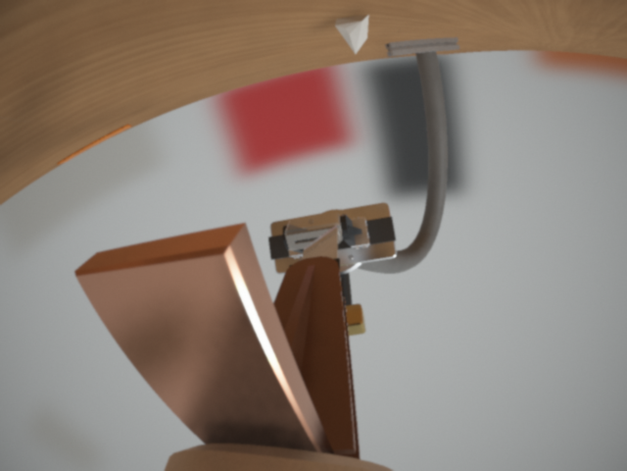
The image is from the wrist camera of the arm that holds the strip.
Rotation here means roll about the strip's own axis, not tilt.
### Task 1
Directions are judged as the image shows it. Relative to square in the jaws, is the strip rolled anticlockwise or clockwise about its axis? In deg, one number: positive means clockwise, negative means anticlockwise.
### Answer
-28
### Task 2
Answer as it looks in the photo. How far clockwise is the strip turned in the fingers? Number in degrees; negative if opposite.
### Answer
-28
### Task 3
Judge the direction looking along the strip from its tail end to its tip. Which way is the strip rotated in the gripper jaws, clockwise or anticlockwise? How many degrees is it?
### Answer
28° anticlockwise
